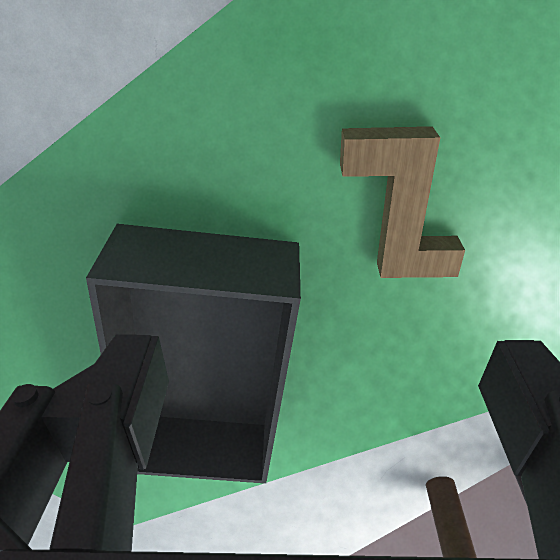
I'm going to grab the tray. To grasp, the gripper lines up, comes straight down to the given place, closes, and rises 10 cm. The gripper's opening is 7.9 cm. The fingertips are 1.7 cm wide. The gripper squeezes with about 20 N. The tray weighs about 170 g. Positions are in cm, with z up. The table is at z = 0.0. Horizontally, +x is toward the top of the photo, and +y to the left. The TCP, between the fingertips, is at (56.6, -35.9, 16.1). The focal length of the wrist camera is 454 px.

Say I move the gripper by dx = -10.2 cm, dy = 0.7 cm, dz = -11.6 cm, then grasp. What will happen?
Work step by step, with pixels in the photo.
Open fingertips: (223, 326) and (358, 328)
Their height above the table: 4.5 cm
Way in: clear.
The fingers overlap it by 0.9 cm from their tips.
Width at the pads: 0.5 cm
Once gripped, the pads press on it head-on.
Weight: about 170 g
Center of mass: (203, 362), 8.6 cm horizontally from the middle of where it's gripped
The pads can hold that.
Answer: It's held firmly, and lifts cleanly.

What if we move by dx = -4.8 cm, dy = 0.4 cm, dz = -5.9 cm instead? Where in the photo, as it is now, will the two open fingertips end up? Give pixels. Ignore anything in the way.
(203, 329) and (394, 331)

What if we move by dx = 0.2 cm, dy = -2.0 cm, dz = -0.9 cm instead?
(246, 327) and (553, 331)
